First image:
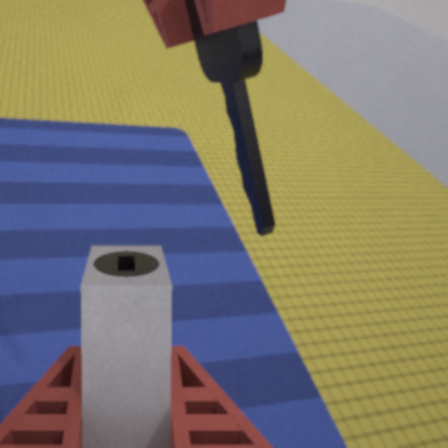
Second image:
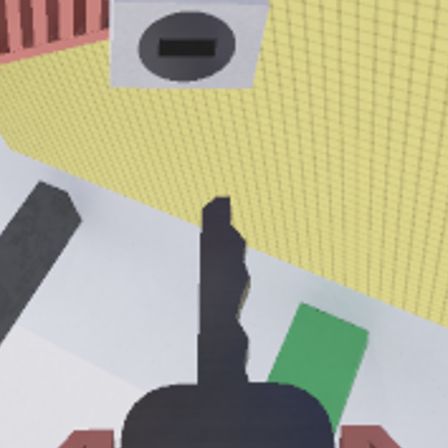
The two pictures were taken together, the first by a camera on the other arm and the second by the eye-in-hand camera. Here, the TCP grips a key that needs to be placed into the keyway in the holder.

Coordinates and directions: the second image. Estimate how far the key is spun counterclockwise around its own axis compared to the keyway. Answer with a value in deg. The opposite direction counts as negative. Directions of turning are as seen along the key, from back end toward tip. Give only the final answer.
7
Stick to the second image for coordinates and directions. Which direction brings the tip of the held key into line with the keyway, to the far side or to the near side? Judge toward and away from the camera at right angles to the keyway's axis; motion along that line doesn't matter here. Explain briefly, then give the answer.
The second image: tip at (223, 202), keyway at (187, 47)
The first image: tip at (264, 232), keyway at (126, 263)
Let g be the gap along the axis, d the offset away from the second image's camera, and s the offset to the right in the second image
s ≈ 2.5 mm
In the second image it looks 24.2 mm out along the axis: 0.7 g + 0.71 d - 0.01 s = 24.2
In the first image it looks 29.6 mm across the axis (right is positive): 0.98 d - 0.18 s = 29.6
Solving: g = 3.5 mm, d = 30.7 mm
=> Near side
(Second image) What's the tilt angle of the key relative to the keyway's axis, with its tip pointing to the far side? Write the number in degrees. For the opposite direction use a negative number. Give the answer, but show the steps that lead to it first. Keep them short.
If it were straight, the key would be seen about 56° from end-on
It's seen about 39° from end-on
Its back end leans 56 - 39 = 17° to the near side, so its tip points to the far side
=> 17
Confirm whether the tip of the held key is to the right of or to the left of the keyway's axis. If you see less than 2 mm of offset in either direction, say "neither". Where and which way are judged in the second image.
Right
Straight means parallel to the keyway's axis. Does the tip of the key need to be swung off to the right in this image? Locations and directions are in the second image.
No.
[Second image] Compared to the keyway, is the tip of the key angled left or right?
Right.
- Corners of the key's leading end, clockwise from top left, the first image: (256, 232), (267, 229), (272, 232), (261, 236)
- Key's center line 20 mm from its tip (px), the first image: (245, 144)
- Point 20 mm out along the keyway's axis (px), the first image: (126, 160)
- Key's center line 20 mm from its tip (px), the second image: (225, 302)
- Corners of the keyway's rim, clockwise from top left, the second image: (159, 38), (217, 39), (214, 57), (157, 56)
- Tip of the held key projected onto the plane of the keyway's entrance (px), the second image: (221, 183)
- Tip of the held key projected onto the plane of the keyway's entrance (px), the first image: (264, 248)
